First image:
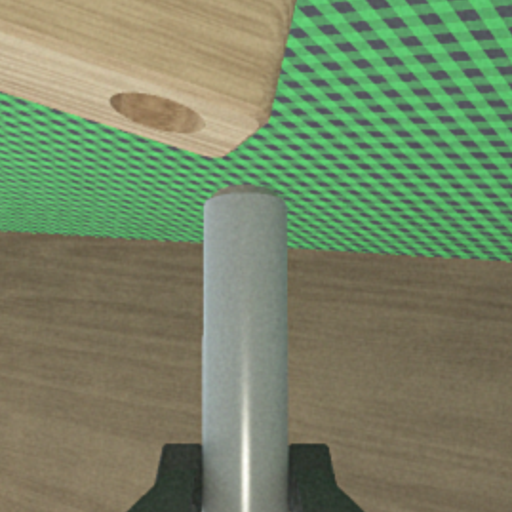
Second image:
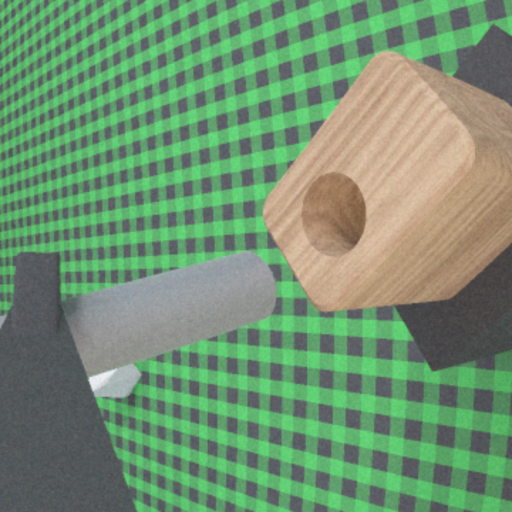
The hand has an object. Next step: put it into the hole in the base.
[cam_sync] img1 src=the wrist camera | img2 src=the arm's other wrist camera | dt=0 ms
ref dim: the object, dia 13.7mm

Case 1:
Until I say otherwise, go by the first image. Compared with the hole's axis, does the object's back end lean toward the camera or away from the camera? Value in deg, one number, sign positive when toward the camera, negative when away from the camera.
3.0

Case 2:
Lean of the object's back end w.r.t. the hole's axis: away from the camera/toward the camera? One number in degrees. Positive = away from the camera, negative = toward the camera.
-3.0

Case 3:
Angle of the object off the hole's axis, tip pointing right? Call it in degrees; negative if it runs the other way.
-12.1

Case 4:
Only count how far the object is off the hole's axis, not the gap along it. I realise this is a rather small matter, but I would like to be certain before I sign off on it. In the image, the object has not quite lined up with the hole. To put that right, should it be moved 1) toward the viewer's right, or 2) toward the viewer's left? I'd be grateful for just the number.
2

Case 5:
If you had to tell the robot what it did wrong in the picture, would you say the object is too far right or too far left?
I'd say it's too far right.

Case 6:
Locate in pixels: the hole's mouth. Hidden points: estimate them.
(157, 113)

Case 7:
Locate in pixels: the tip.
(245, 193)

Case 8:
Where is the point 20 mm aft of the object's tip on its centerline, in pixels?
(245, 312)

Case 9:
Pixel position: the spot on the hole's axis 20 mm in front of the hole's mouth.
(129, 228)

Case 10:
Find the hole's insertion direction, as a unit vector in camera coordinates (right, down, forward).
[0.22, -0.97, 0.13]

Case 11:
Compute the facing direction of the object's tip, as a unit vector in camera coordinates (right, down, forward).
[0.00, -0.99, 0.16]

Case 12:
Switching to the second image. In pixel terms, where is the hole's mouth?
(332, 214)

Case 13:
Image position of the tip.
(260, 283)

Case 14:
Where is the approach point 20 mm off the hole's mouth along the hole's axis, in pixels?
(261, 210)

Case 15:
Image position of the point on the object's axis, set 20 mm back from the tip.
(176, 308)

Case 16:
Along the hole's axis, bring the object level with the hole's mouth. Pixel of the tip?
(292, 282)

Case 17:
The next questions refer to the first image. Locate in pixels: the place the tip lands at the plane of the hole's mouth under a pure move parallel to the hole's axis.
(257, 139)
